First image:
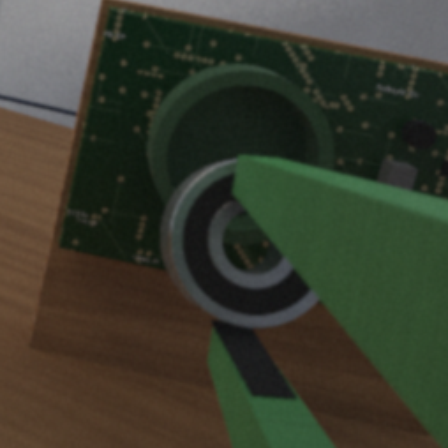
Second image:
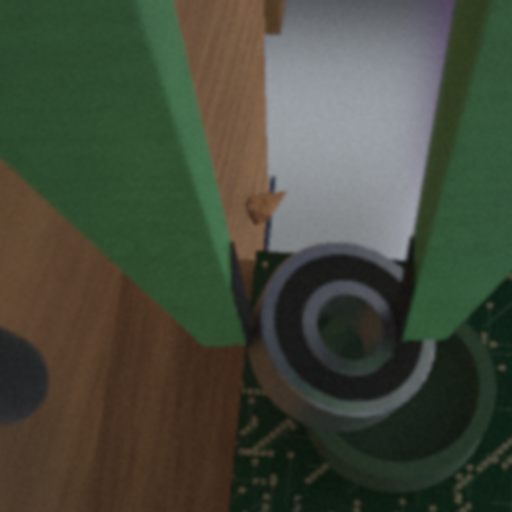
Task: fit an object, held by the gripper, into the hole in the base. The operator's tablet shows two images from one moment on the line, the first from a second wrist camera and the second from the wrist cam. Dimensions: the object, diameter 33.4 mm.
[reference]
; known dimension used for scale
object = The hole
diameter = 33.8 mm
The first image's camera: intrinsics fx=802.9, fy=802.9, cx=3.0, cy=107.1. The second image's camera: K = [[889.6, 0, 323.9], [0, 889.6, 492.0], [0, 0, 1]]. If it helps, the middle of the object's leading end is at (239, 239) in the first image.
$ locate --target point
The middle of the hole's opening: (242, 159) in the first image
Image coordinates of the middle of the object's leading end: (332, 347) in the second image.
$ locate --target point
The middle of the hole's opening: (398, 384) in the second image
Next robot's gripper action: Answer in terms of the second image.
Swing the object's rear end 17 deg left, pivoting on its leading end. Shift the object 14 mm right. Then slide it straight in.
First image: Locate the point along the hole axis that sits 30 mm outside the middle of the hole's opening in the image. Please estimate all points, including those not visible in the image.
(273, 197)
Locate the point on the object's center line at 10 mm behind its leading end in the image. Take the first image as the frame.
(253, 242)
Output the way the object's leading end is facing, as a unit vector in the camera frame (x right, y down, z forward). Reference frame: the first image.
[0.02, 0.11, 0.99]
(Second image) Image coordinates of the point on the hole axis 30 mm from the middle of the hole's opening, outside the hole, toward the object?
(412, 320)
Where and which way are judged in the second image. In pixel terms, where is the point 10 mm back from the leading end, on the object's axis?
(349, 327)
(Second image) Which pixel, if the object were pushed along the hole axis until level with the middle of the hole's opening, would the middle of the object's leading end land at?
(332, 378)
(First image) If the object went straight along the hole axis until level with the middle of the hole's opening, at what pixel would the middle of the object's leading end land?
(226, 216)
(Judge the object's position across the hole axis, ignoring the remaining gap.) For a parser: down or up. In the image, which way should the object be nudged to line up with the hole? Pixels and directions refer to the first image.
up
